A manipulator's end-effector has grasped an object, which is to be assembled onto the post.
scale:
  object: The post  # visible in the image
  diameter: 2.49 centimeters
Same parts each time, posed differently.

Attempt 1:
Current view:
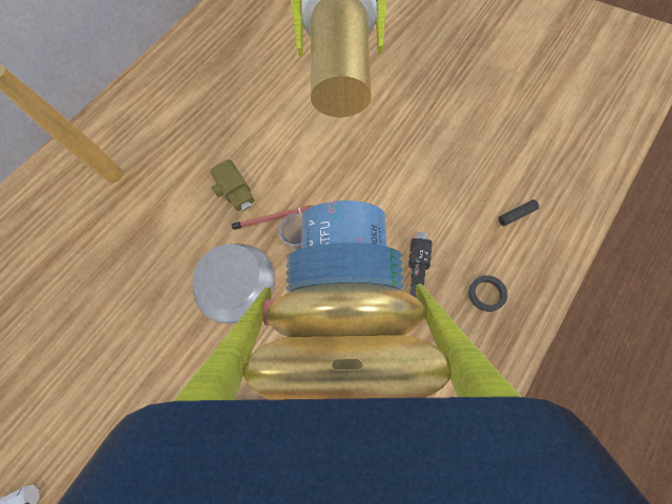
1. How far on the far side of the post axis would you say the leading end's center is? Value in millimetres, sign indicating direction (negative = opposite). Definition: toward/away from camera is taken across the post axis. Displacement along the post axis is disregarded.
0

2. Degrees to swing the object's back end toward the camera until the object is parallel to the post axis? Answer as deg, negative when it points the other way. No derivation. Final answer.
0

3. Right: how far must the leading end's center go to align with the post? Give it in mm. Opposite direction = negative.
0
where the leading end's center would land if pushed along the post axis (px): (340, 98)

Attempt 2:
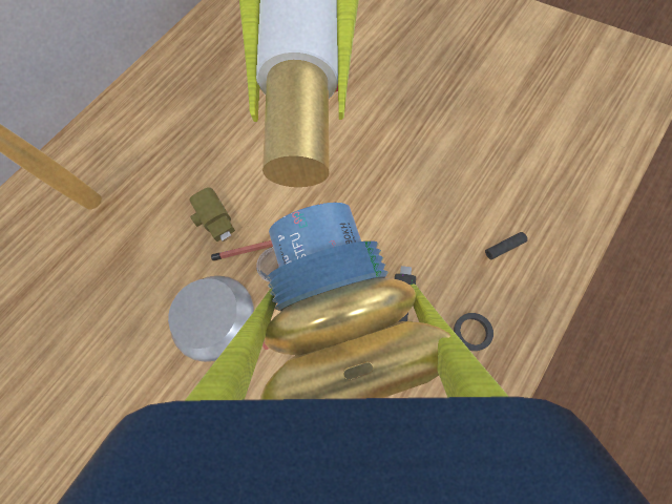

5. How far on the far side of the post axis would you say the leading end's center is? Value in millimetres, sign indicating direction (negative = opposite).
0

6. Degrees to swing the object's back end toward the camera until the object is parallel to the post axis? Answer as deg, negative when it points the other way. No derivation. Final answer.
2

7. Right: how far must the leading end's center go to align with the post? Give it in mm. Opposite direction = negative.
-5
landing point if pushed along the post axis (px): (310, 173)

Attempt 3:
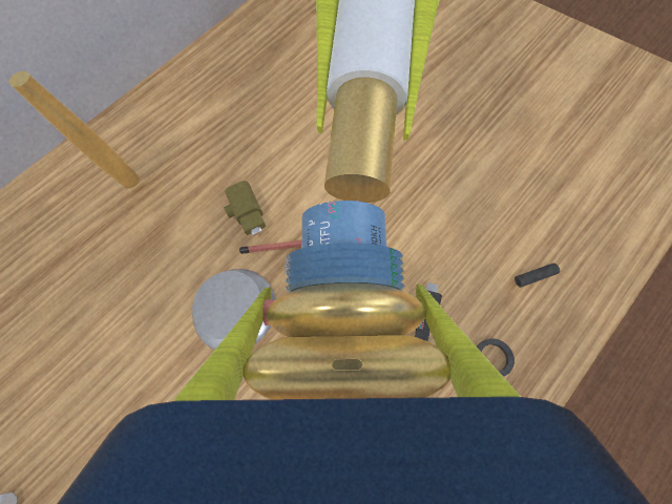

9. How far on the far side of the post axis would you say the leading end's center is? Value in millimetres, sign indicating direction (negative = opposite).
0

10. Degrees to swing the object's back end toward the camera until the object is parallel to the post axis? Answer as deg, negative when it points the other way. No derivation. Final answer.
-1

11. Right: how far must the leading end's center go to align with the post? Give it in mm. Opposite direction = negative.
4
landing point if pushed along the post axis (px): (346, 189)

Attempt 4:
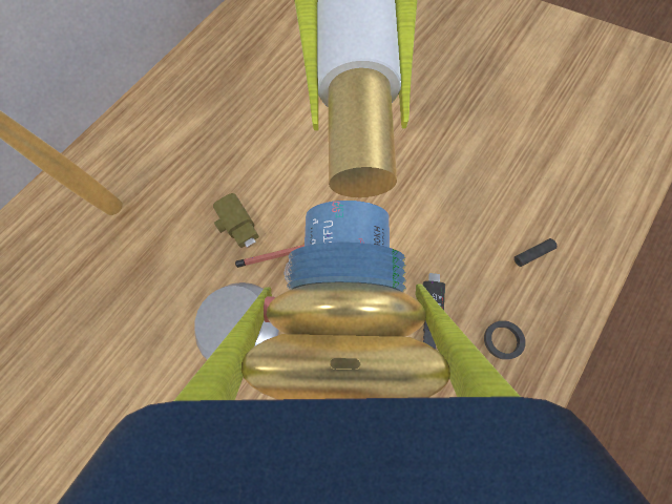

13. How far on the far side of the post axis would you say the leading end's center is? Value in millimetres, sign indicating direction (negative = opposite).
4

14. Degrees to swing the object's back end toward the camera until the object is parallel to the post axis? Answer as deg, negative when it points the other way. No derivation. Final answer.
0

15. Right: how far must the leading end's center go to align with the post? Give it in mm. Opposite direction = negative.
6
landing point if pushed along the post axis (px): (346, 189)

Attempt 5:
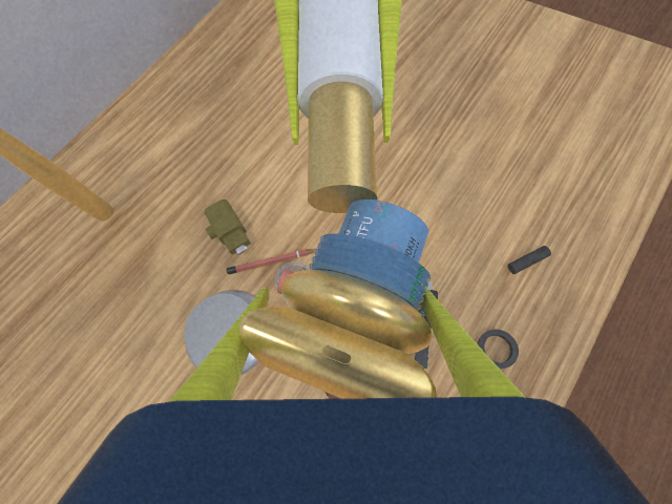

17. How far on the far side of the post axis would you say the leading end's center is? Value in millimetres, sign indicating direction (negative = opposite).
8

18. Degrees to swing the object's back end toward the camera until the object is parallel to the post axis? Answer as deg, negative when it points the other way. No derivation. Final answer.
-3

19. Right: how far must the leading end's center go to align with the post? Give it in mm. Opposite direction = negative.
-16
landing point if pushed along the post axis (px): (387, 206)

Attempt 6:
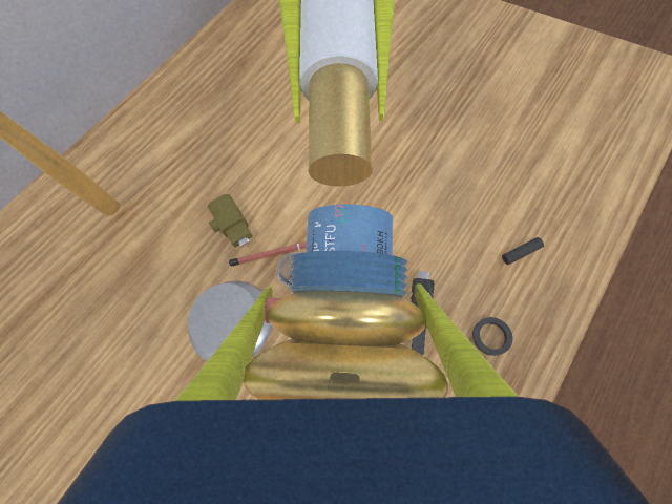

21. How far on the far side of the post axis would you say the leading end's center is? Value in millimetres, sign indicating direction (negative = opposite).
-3

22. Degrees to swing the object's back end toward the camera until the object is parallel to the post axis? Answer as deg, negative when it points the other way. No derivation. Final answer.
7

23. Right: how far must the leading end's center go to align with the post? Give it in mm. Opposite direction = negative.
-3
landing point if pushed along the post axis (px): (349, 167)

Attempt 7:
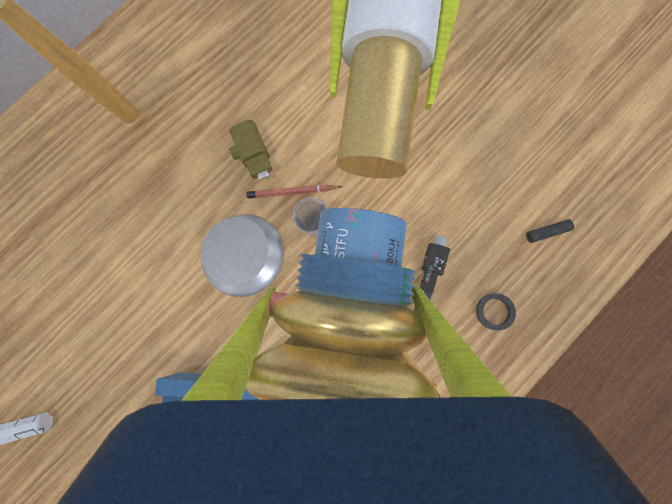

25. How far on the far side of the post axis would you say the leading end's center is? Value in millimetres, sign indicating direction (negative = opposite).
3

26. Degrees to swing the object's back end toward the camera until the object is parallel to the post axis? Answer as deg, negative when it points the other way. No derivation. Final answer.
-1

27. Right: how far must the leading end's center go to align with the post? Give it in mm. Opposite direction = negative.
0
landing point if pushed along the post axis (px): (370, 170)
